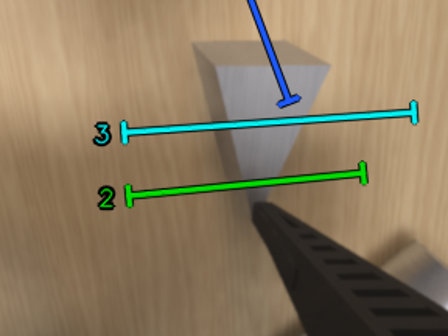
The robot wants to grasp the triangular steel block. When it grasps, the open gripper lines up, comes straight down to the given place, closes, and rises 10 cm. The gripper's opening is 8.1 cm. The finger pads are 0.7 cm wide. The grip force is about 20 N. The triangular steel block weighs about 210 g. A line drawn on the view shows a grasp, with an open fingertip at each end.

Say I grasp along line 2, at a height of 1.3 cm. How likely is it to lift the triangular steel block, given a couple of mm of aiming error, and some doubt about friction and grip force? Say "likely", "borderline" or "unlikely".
likely
